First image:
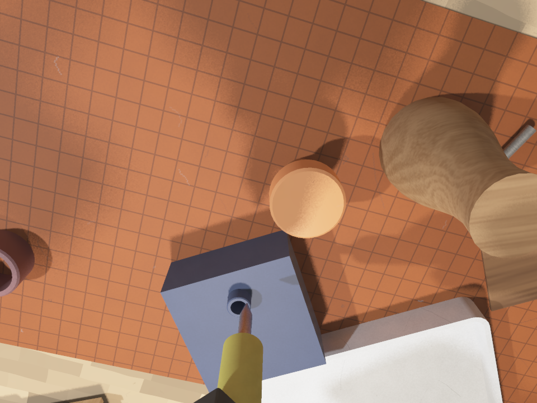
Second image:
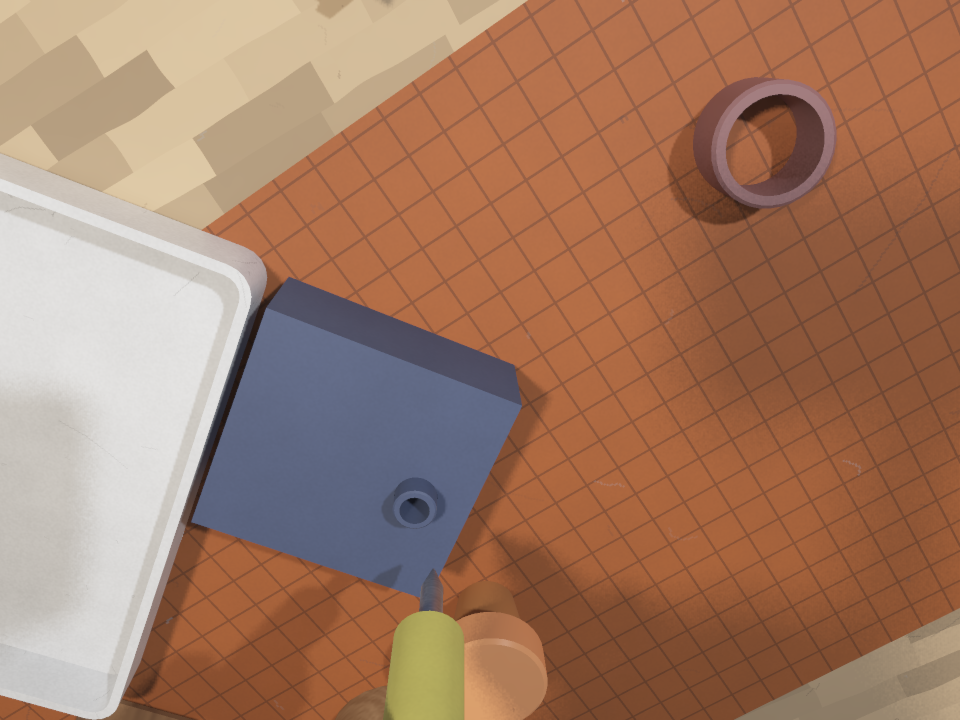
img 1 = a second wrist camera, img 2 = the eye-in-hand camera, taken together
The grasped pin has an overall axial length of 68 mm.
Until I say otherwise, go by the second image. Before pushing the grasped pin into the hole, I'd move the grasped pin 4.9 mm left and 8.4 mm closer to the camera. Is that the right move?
Not yet. Tilt the grasped pin's tail end 2.6° farther from the camera, pivoting on its tip. Then make that move, and guide it straight in.
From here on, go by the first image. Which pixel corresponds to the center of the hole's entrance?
(238, 307)
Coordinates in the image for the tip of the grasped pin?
(247, 303)
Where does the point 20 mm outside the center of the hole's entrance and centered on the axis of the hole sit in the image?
(236, 340)
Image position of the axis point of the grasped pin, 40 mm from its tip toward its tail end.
(239, 387)
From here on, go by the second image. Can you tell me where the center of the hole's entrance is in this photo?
(414, 510)
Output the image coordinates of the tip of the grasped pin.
(433, 569)
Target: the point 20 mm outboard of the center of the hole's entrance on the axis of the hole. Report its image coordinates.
(410, 564)
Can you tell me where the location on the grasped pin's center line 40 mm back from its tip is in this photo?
(424, 703)
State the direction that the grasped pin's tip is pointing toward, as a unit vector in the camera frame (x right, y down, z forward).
[-0.02, -0.32, 0.95]
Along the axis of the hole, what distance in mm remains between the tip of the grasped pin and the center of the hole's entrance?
9.8 mm
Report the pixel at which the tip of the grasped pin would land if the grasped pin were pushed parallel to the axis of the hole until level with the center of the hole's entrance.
(434, 543)
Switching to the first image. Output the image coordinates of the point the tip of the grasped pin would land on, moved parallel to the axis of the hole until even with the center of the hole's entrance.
(247, 289)
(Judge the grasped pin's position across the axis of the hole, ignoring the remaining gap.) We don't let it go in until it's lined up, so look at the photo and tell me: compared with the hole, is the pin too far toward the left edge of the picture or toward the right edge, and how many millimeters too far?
Toward the right edge, 3.2 mm
